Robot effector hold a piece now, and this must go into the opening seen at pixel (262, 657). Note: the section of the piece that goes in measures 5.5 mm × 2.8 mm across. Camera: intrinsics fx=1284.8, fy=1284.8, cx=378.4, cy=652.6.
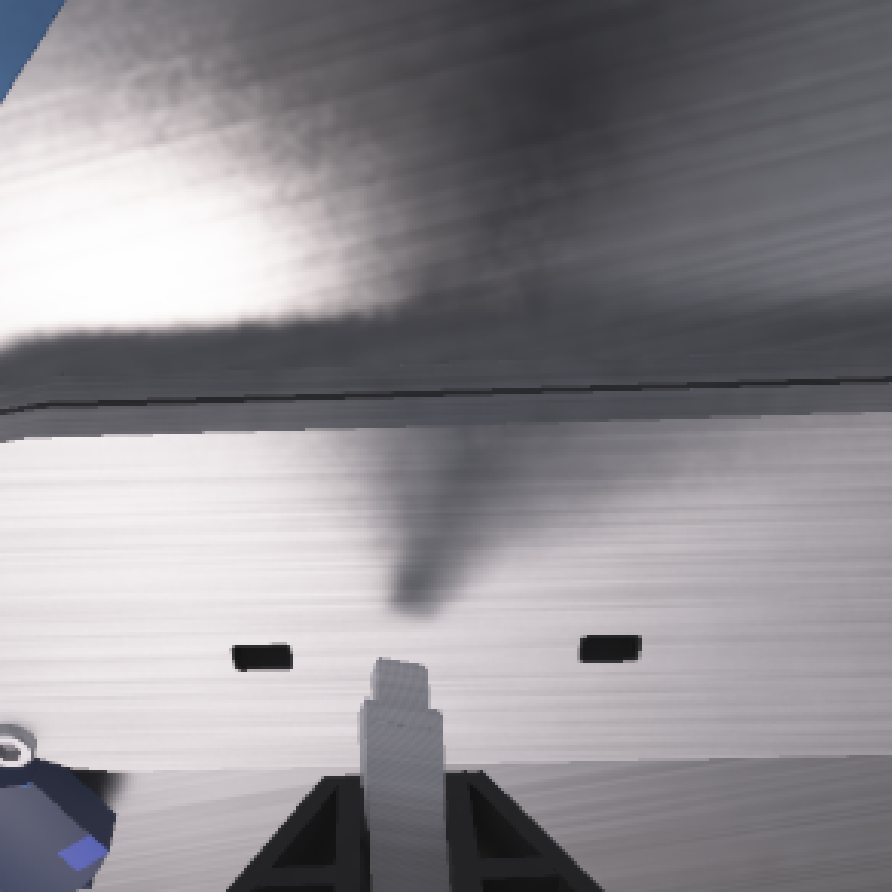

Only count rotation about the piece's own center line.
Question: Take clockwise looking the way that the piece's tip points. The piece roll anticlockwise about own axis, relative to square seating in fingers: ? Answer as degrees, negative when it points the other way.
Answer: -16

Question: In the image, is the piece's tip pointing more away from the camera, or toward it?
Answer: Away

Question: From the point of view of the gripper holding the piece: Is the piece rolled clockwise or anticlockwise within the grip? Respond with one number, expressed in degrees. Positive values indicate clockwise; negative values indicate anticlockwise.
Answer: +16
